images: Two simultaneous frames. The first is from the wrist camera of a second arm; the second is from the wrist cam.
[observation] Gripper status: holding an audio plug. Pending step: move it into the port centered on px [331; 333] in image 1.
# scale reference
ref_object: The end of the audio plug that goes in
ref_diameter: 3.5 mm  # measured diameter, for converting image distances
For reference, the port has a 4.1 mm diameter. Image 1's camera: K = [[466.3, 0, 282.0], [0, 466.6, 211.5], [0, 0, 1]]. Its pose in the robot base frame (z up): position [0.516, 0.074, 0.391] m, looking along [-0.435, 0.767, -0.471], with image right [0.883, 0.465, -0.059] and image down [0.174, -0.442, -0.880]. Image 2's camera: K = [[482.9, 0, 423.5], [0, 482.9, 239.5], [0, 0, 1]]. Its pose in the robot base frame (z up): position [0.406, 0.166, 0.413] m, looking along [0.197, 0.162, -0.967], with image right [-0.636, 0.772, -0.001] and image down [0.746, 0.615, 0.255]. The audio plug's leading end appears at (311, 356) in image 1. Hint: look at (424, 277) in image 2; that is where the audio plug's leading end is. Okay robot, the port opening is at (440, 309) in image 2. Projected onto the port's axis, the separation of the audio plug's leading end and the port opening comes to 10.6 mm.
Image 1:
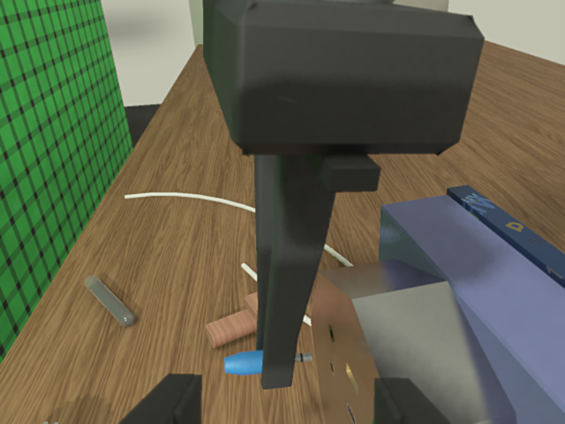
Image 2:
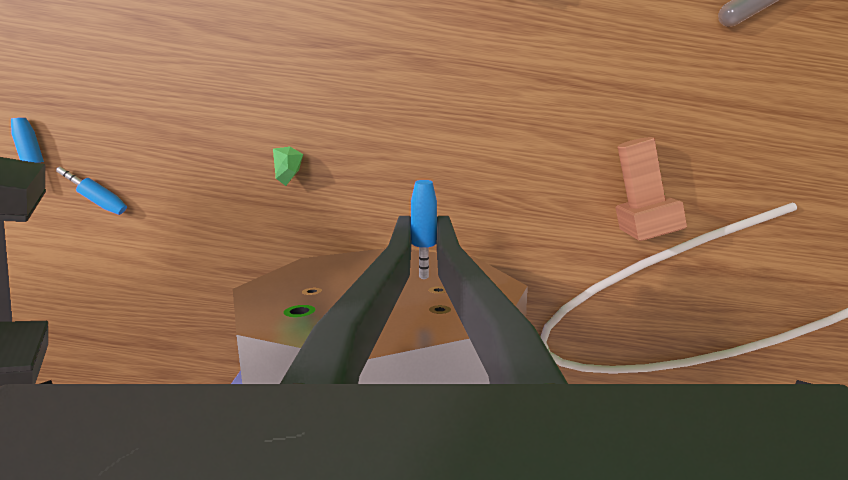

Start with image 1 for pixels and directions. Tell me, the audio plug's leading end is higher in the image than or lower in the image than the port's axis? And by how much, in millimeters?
lower, 7.6 mm
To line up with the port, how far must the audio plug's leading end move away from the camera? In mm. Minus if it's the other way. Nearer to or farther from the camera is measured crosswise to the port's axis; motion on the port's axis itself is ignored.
0.5
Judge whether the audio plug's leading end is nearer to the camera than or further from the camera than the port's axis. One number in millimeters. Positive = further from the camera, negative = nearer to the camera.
-0.5
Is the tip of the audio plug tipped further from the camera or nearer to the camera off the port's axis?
further
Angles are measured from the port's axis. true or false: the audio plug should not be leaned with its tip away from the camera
true
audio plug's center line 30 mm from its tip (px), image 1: (240, 363)
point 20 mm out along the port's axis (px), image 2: (439, 256)
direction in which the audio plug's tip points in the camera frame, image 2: [0.00, 0.93, 0.38]
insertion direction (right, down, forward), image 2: [0.01, 0.97, 0.25]
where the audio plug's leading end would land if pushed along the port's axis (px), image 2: (424, 304)
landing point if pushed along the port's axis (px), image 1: (335, 351)
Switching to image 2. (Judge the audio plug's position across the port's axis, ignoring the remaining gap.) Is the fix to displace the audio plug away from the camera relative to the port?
No
